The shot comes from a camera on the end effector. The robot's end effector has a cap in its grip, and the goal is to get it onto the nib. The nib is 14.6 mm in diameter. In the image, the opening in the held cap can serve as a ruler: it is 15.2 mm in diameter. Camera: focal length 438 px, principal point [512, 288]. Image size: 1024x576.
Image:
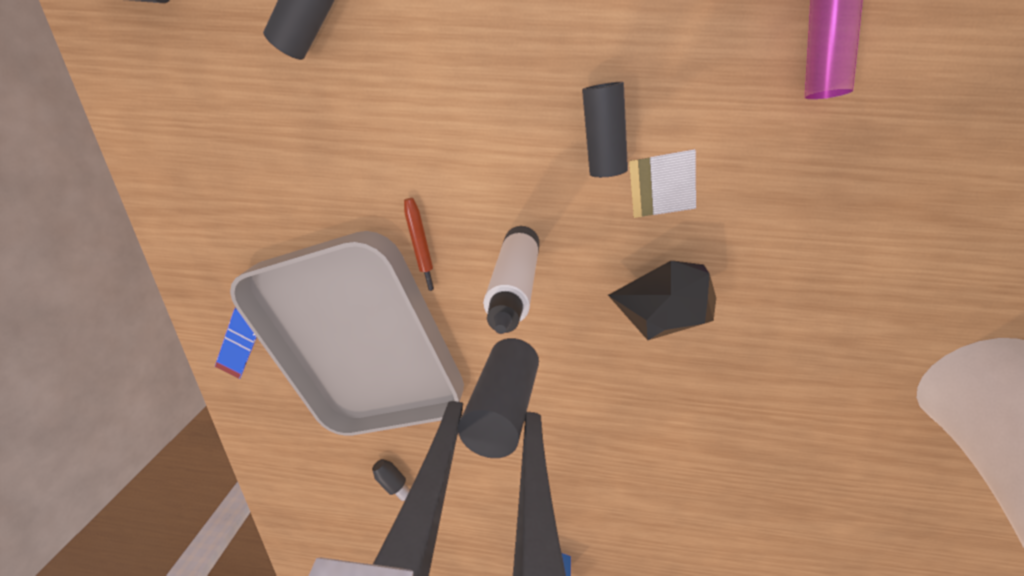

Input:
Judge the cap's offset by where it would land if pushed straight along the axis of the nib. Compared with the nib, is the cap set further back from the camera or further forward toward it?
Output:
Further back

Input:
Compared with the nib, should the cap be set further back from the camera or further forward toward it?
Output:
Further forward

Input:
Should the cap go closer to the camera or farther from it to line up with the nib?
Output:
Closer

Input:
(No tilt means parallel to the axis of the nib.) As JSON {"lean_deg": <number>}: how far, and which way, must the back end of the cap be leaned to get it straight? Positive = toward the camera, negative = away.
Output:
{"lean_deg": -2}

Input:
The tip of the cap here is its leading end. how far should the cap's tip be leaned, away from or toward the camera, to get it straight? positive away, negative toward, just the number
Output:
-2°

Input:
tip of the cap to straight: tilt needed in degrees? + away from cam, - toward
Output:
-2°

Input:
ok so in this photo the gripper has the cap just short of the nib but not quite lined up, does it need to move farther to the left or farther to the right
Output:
farther to the left

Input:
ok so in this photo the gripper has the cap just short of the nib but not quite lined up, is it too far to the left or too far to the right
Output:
too far to the right

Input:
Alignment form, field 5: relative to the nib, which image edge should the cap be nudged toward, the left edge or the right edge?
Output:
Left edge

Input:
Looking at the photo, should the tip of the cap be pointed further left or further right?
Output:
It should be pointed further left.

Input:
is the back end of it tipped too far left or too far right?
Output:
left
